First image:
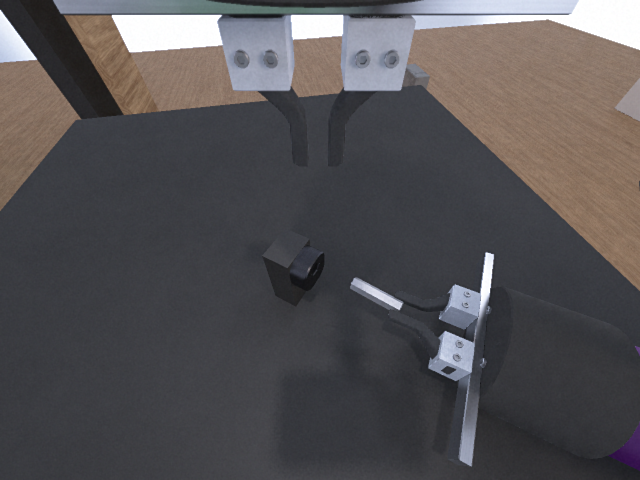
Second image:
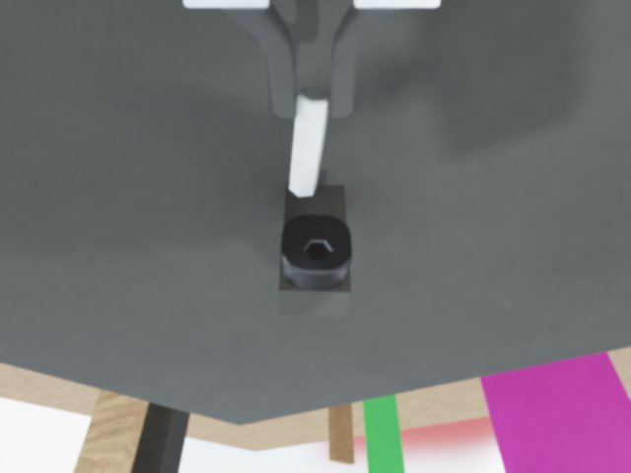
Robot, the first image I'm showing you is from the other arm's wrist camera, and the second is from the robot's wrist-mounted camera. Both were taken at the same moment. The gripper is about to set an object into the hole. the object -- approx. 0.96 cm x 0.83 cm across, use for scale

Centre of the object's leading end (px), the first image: (352, 282)
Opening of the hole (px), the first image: (315, 269)
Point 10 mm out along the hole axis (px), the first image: (327, 274)
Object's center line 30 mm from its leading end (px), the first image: (391, 303)
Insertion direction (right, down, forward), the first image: [-0.87, -0.37, 0.32]
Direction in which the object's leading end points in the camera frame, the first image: [-0.84, -0.42, 0.35]
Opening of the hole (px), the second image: (317, 250)
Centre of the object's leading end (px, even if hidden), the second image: (302, 188)
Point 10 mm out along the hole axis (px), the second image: (319, 234)
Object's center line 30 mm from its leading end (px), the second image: (312, 114)
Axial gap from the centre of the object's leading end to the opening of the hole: 27 mm
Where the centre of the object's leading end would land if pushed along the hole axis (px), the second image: (301, 236)
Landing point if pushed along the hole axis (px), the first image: (320, 267)
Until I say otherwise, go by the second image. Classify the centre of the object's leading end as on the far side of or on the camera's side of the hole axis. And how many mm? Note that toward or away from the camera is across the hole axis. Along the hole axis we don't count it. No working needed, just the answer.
Far side, 6 mm
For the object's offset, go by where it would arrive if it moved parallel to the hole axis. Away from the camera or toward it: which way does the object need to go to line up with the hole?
toward
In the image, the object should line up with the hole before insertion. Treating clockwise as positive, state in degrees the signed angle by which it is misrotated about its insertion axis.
-14°
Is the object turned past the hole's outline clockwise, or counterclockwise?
counterclockwise
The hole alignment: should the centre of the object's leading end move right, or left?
Right
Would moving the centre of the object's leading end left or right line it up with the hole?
Right
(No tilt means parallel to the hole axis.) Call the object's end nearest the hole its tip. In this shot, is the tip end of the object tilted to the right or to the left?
It's tilted to the left.
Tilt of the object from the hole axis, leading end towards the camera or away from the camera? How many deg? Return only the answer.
0 degrees
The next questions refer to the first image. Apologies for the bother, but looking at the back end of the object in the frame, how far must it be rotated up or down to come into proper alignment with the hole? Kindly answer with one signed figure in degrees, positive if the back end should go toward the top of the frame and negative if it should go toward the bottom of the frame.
+4°
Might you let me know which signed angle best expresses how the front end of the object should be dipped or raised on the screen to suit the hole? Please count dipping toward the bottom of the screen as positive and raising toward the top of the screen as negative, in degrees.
+4°
